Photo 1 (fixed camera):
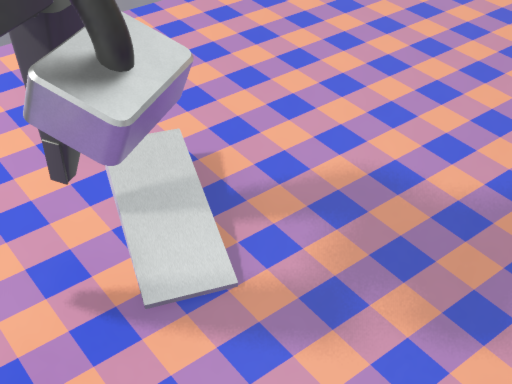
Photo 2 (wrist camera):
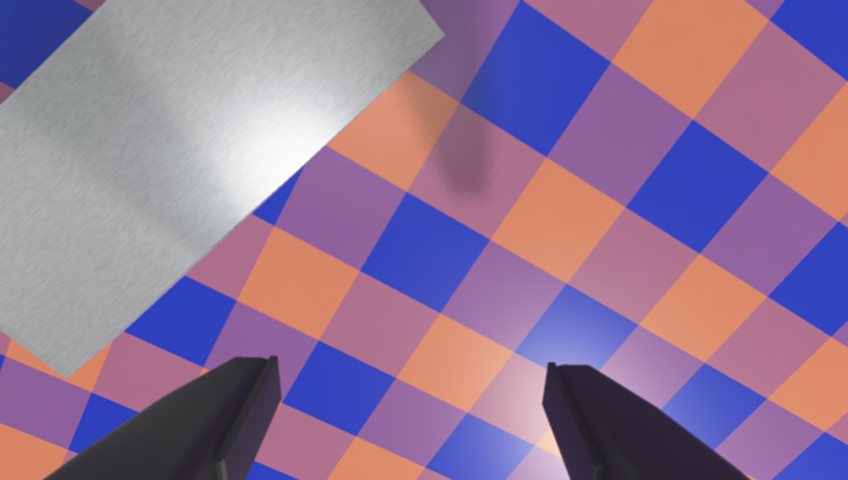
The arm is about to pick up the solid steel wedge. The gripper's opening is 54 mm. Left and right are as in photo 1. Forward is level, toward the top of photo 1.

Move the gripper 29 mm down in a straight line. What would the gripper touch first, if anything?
Nothing
